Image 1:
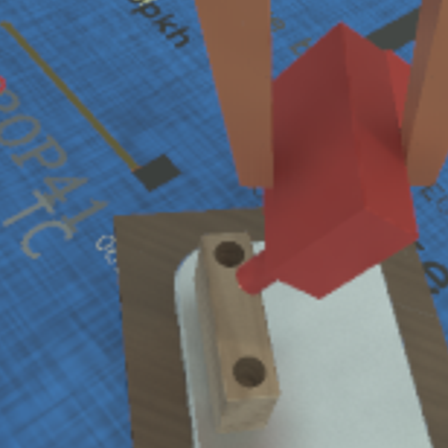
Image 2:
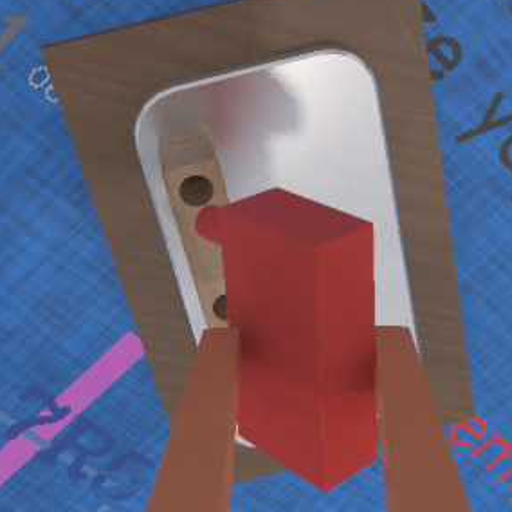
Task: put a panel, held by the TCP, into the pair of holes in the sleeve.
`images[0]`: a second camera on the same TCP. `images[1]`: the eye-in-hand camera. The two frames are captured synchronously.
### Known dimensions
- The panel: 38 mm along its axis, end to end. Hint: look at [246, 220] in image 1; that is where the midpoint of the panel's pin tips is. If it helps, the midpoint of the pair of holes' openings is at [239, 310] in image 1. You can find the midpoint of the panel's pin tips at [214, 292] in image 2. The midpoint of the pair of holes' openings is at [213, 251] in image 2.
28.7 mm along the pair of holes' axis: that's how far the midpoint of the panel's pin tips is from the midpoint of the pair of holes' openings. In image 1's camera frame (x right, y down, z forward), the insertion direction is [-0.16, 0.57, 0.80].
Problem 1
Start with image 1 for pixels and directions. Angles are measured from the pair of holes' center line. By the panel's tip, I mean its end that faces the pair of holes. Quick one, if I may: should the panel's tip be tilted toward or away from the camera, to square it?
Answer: Away
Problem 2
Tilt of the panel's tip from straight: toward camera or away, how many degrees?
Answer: Toward, 12°
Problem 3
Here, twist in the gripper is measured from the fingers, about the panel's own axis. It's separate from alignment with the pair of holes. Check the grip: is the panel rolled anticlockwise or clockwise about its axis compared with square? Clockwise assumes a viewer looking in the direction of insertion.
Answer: anticlockwise
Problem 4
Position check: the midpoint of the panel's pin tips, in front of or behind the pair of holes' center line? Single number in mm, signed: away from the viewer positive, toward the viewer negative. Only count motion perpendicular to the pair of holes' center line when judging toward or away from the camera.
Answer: 6
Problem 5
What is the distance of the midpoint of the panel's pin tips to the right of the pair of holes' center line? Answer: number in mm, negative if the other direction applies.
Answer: -4
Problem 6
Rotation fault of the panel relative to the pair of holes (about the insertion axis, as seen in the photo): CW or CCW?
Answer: CW
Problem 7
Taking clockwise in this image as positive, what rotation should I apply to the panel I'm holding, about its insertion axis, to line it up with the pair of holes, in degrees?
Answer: -10°
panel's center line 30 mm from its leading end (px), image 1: [346, 144]
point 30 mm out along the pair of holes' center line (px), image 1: [257, 243]
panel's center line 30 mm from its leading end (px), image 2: [316, 346]
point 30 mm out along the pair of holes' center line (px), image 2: [228, 322]
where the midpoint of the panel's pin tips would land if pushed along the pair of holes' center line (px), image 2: [201, 226]
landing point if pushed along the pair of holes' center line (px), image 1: [229, 285]
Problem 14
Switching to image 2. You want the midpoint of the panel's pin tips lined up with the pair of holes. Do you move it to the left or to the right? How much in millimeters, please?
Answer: right, 2 mm
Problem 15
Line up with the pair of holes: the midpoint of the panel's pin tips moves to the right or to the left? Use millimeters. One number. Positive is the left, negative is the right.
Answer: -2
